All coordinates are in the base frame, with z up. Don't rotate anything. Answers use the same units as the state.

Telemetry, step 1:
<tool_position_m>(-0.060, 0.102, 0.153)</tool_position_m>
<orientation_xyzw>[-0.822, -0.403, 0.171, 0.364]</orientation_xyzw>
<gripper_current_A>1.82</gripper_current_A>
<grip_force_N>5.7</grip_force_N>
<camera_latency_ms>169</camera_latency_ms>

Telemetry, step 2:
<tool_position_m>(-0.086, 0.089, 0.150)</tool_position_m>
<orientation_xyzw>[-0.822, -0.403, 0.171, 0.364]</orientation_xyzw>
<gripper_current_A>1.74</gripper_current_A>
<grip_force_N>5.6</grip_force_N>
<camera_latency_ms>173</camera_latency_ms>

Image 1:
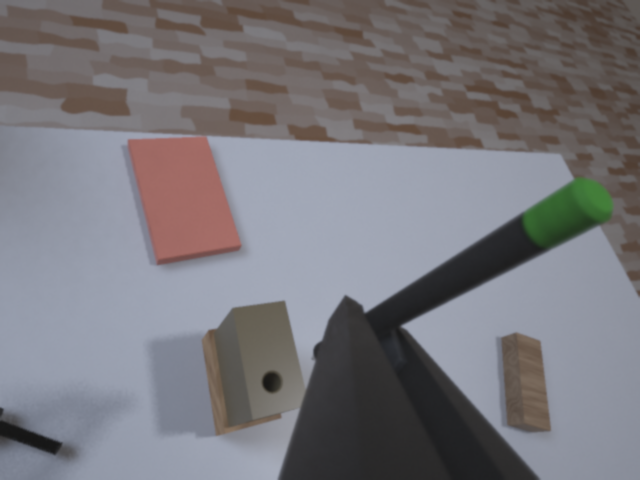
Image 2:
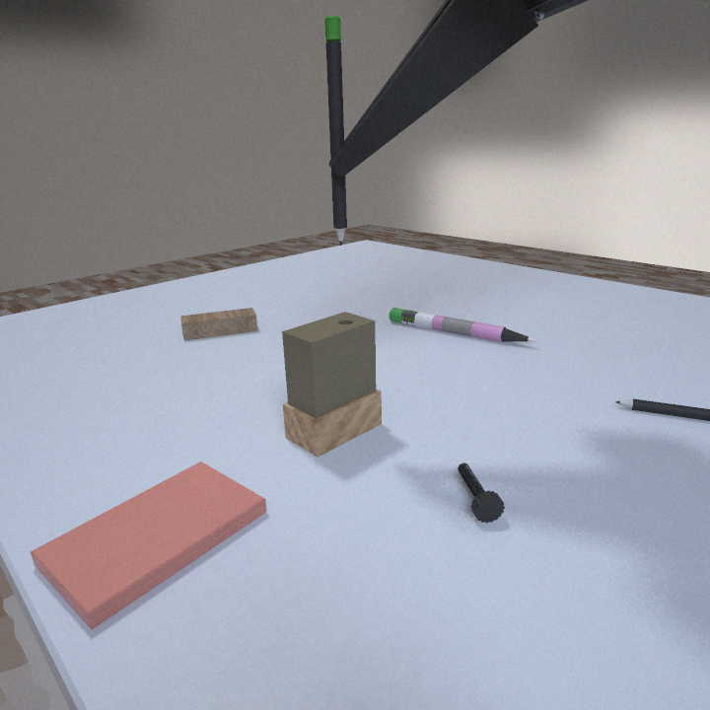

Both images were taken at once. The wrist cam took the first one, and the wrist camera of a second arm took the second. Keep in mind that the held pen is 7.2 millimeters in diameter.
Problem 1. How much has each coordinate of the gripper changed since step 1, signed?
(-0.026, -0.013, -0.003)
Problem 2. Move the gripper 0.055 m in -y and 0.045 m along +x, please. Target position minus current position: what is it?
(0.045, -0.055, 0.000)
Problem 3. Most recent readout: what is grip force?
5.6 N
